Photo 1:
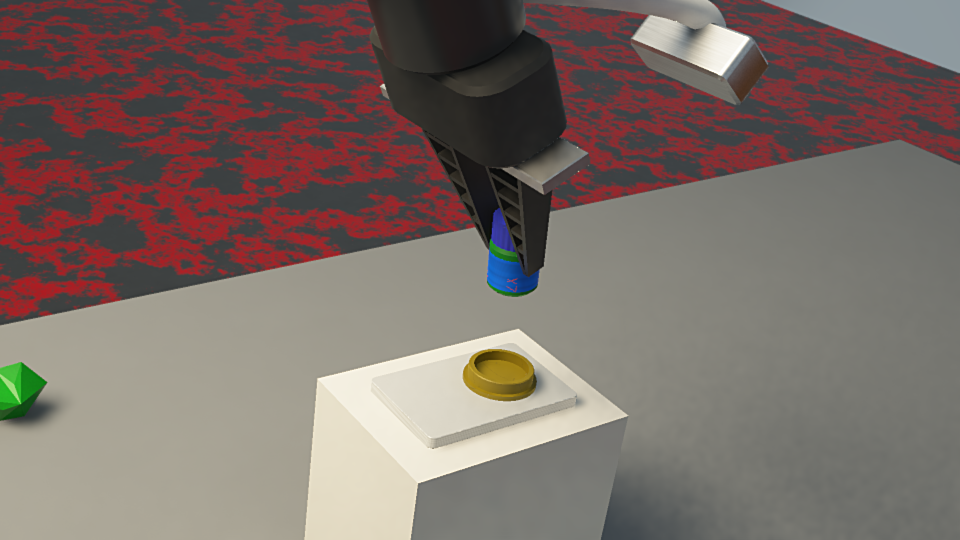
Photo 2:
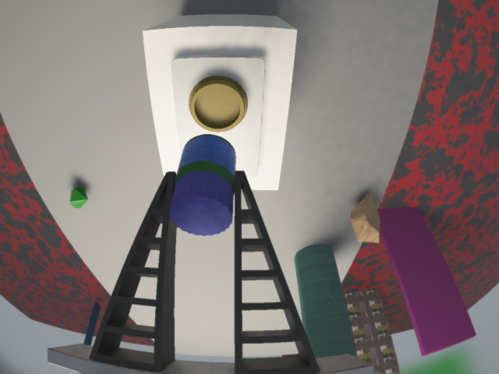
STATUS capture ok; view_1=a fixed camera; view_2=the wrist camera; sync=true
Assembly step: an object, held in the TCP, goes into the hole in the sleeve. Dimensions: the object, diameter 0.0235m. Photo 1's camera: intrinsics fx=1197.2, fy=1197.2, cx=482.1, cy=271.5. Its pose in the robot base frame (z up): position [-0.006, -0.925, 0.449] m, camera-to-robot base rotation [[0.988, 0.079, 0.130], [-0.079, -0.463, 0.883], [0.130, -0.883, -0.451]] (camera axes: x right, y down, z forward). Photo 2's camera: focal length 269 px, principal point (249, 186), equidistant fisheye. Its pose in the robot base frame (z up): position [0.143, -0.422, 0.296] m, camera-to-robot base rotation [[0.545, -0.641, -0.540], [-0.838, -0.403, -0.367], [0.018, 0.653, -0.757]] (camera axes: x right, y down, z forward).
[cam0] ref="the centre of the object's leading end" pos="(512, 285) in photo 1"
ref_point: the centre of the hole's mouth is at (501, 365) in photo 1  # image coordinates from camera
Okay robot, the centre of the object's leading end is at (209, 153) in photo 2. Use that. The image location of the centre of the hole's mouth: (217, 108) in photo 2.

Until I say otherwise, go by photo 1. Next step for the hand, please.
Swing the object's tail end 3 degrees right and 3 degrees away from the camera, pivoting on its leading end. Move the object 0.0012 m right and 0.0013 m away from the camera. Then guide it straight in.

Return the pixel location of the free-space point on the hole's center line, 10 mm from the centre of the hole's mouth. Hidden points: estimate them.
(504, 347)

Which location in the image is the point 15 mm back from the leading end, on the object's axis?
(514, 257)

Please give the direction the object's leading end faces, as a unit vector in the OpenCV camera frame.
[-0.07, 0.87, 0.50]

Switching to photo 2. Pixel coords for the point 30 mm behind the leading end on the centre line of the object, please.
(202, 205)

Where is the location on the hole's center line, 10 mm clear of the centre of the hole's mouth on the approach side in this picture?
(215, 116)

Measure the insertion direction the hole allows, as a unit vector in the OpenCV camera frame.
[-0.02, -0.65, 0.76]

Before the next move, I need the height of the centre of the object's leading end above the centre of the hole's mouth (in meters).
0.0437 m

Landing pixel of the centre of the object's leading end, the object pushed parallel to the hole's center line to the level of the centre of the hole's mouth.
(217, 111)

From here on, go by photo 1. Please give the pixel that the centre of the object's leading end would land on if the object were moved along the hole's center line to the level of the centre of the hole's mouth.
(498, 366)
